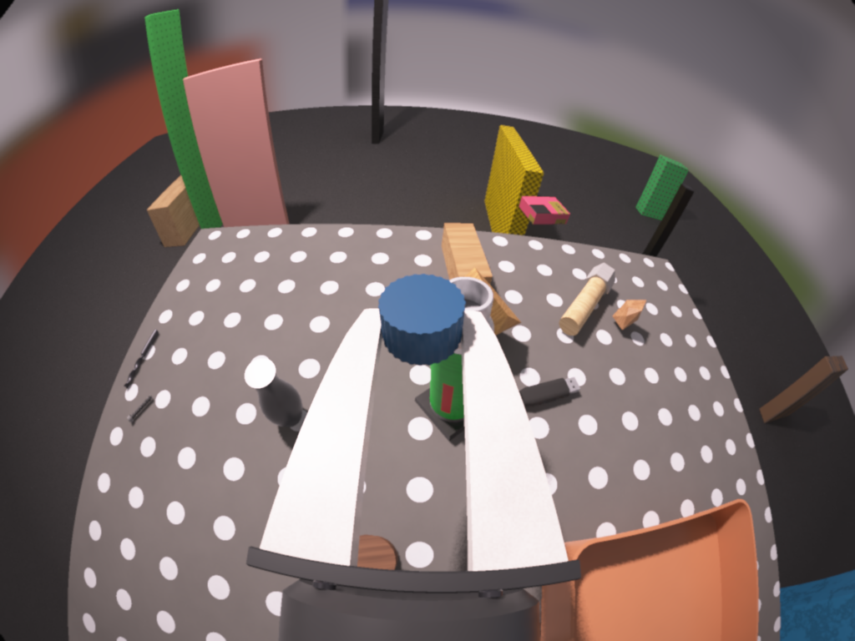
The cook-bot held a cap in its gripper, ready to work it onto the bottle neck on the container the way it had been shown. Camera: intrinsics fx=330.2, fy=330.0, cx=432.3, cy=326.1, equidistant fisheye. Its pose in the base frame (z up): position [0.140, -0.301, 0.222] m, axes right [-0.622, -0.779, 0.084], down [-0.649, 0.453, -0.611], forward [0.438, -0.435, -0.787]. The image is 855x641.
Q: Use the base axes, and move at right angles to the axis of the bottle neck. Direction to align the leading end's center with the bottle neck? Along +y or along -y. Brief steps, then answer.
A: Move right ≈ 18.3 mm, along [-0.68, -0.73, 0.07]
Move farther from the camera ≈ 31.6 mm, along [0.72, -0.69, -0.07]
y: 18.3 × -0.73 + 31.6 × -0.69 = -35.2 mm
=> -y
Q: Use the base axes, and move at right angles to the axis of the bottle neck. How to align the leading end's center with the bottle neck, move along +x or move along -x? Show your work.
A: Move right ≈ 18.3 mm, along [-0.68, -0.73, 0.07]
Move farther from the camera ≈ 31.6 mm, along [0.72, -0.69, -0.07]
x: 18.3 × -0.68 + 31.6 × 0.72 = 10.3 mm
=> +x
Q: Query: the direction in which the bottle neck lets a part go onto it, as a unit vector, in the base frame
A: [-0.10, 0.00, -0.99]
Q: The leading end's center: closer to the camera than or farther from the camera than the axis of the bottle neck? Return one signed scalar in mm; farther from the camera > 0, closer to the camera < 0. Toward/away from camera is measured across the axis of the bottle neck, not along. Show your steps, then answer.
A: Leading end at (422, 333), bottle neck at (467, 293)
Gap along the axis ≈ 4.6 mm
Pushed straight on, it lands at (422, 341)
Its miss has a component of 51.1 px closer to the camera
Scale that way ≈ 1.61 px/mm
Offset = 51.1 / 1.61 = 31.7 mm
=> -31.7
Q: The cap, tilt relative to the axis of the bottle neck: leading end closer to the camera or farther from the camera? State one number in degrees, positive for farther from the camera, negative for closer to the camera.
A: 0
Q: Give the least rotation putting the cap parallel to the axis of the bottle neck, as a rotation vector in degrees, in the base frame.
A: [0, 0, 0]
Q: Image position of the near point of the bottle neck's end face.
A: (467, 311)
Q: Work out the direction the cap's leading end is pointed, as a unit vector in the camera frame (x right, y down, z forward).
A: [-0.02, 0.67, 0.74]
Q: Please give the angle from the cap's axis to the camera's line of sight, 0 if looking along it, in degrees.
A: 41
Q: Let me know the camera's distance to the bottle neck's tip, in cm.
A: 15.8 cm
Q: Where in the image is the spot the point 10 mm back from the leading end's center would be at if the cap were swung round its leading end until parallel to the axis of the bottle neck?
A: (421, 316)
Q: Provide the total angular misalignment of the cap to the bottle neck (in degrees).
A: 0
